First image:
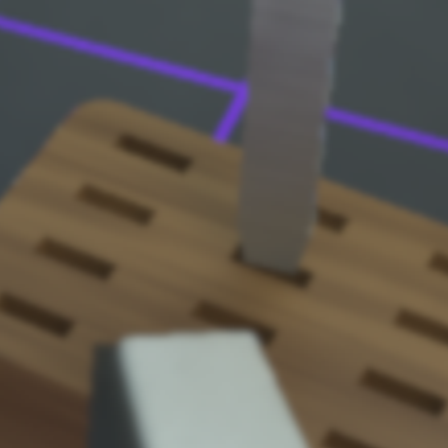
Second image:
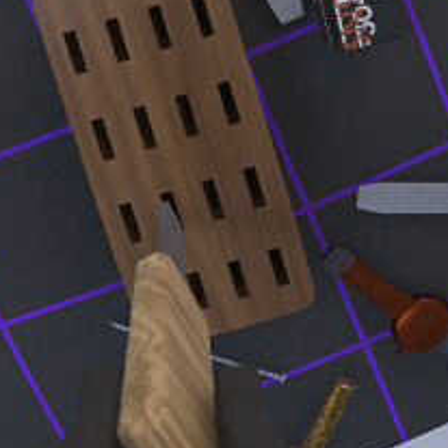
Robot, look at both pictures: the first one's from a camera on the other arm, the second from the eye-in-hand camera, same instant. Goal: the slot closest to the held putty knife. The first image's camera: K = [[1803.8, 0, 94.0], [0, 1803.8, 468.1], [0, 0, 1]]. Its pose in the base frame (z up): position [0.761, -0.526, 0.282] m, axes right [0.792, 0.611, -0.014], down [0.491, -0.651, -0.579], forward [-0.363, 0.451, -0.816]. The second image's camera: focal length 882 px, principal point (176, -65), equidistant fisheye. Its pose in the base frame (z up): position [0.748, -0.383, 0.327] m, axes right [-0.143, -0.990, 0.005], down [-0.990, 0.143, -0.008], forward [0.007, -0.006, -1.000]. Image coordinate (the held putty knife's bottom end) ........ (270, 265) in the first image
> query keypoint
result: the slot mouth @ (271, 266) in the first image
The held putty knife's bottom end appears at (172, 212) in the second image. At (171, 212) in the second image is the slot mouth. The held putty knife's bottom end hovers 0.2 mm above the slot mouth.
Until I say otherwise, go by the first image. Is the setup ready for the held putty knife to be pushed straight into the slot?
No. Roll the held putty knife 11° clockwise, as seen from its back end. Then slide it straight in.

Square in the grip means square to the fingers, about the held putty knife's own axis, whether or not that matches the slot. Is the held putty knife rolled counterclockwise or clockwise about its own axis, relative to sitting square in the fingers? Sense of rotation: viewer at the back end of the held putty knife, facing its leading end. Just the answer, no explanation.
counterclockwise
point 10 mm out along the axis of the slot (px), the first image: (276, 219)
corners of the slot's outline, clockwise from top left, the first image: (238, 243), (315, 273), (305, 289), (227, 259)
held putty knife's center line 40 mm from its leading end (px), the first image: (291, 57)
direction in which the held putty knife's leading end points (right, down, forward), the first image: [0.01, 0.58, 0.82]
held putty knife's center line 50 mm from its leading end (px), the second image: (172, 275)
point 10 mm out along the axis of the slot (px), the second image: (171, 222)
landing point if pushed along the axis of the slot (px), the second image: (172, 212)
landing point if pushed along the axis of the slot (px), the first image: (270, 266)

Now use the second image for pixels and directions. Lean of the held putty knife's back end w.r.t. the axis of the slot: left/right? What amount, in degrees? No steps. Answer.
0°
